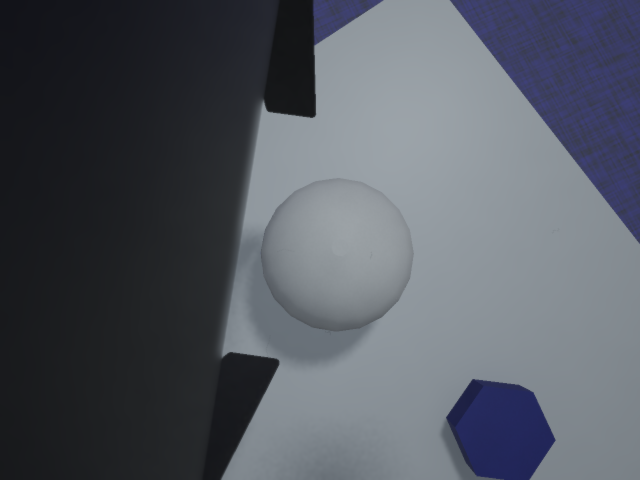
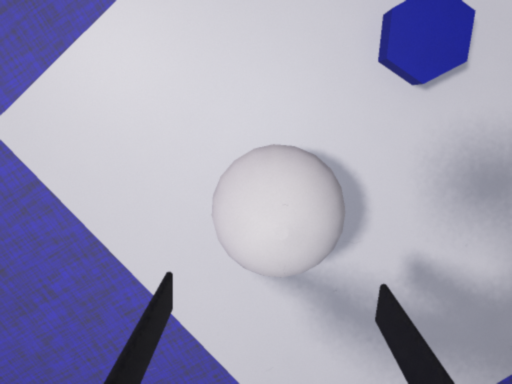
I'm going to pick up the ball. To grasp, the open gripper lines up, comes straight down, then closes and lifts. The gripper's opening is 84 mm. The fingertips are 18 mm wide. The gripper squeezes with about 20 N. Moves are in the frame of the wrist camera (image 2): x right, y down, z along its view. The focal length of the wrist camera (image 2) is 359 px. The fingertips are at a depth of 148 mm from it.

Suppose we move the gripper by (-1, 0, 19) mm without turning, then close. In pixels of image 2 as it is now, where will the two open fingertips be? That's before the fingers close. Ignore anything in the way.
(179, 279) and (359, 289)

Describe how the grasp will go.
It slips out as the fingers close.

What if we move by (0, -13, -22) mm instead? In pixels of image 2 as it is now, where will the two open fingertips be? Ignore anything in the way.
(158, 273) and (398, 286)

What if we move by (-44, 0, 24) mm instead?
(93, 277) and (268, 287)
